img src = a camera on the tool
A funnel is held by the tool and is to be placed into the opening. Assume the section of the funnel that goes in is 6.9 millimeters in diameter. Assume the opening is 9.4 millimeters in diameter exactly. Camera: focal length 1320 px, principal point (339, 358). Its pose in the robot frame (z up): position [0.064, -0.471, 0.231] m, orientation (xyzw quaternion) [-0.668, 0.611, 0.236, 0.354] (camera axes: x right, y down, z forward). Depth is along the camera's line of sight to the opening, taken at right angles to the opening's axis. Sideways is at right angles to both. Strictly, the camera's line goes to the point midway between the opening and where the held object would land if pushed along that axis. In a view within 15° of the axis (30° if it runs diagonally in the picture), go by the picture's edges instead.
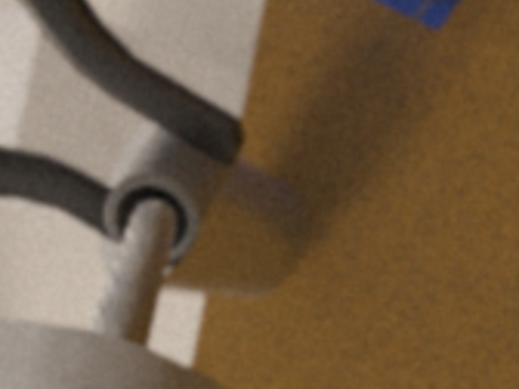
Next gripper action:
Swing the funnel's back end 6 degrees left and 2 degrees to the near side, pivoting on its tip. Move the funnel 1.5 mm to the far side. Then slide it straight in.

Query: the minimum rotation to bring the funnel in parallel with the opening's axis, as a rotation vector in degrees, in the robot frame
[-4, 5, 2]

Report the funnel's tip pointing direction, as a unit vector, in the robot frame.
[0.62, 0.64, -0.46]
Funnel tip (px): (154, 220)
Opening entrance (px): (151, 220)
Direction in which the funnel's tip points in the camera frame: [0.02, -0.53, 0.85]
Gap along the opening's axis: 2.7 mm
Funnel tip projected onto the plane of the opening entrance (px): (159, 212)
